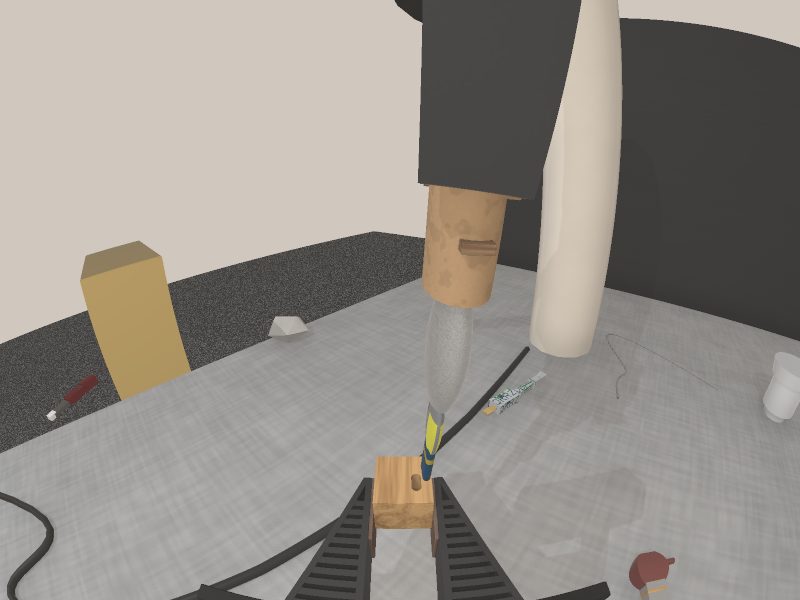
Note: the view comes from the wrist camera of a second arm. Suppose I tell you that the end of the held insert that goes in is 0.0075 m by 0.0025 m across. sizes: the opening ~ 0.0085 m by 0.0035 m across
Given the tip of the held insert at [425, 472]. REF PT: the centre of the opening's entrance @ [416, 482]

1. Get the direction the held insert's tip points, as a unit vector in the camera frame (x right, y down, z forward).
[-0.05, 0.87, 0.49]
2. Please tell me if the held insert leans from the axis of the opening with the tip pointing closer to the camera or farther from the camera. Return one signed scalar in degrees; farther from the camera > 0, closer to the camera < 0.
10
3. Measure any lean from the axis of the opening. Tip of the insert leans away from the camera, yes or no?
Yes
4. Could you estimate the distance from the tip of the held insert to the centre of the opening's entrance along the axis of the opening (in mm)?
10.6 mm
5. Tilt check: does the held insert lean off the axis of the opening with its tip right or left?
Left
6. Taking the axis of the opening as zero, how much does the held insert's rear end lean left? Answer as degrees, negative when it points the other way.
-4
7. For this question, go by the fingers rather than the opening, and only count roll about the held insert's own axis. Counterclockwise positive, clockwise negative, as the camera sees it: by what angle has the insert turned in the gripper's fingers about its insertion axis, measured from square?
11°
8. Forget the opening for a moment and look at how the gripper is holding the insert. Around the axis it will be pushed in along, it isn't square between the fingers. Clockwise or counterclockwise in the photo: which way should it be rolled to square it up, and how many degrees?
clockwise, 11 degrees
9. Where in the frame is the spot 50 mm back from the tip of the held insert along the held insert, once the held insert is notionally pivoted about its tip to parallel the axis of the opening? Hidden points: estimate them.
[430, 337]
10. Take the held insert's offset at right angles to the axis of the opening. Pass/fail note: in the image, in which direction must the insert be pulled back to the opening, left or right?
Left
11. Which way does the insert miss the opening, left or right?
right
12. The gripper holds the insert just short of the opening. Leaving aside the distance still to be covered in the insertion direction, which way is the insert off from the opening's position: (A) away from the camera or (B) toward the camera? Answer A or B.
B
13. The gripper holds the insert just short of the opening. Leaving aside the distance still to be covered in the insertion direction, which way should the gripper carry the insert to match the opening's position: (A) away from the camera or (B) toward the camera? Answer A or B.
A
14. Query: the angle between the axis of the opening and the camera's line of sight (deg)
41 degrees
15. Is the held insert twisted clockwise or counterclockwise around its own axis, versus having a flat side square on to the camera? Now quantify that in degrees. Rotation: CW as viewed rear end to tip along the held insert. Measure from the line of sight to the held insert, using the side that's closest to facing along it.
Counterclockwise, 17 degrees
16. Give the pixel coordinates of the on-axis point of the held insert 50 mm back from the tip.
[445, 357]
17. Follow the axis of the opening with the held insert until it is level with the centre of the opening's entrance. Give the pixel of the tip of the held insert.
[424, 491]
